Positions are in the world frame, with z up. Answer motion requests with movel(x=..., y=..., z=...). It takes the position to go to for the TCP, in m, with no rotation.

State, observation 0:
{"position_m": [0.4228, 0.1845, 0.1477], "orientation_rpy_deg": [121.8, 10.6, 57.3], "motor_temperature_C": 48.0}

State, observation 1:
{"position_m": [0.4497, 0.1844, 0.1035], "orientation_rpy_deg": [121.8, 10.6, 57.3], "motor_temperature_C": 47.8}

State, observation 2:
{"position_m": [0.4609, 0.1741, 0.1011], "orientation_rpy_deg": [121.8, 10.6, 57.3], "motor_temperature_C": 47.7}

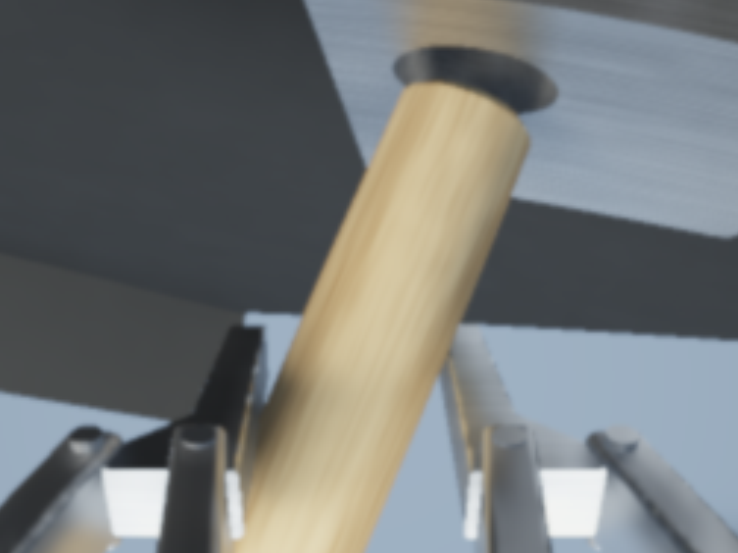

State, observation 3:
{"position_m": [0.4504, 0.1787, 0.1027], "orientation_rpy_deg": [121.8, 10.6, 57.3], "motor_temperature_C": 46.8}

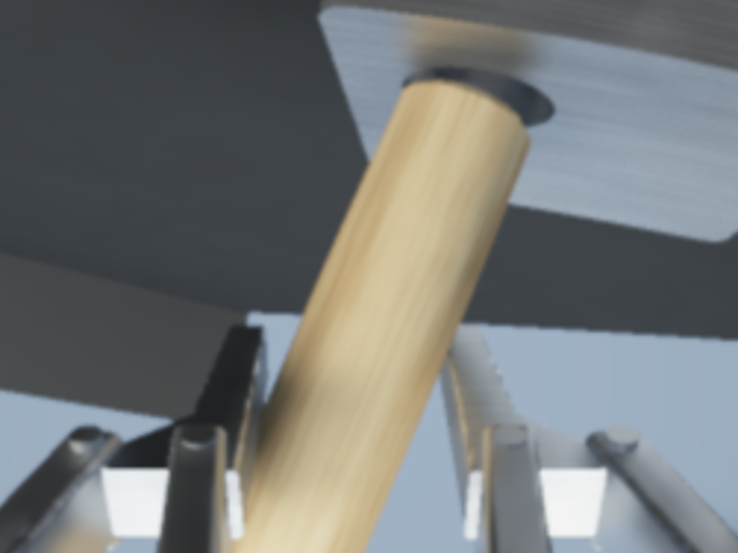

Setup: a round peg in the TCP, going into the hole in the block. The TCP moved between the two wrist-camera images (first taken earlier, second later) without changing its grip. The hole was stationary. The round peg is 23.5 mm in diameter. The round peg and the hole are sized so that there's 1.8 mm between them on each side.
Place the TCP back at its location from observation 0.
movel(x=0.4228, y=0.1845, z=0.1477)

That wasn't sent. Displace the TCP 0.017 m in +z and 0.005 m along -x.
movel(x=0.4454, y=0.1787, z=0.1197)
